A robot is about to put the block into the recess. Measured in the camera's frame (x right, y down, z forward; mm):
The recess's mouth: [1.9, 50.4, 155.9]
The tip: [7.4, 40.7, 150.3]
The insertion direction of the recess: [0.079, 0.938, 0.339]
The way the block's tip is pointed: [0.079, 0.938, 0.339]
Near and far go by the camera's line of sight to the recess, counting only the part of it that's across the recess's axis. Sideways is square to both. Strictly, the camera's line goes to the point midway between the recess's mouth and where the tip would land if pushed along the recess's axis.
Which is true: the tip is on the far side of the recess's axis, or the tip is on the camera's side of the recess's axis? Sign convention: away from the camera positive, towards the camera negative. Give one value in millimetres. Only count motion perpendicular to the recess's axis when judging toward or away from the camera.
-2.1
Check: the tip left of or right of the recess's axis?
right
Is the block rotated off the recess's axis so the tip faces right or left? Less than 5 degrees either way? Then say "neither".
neither
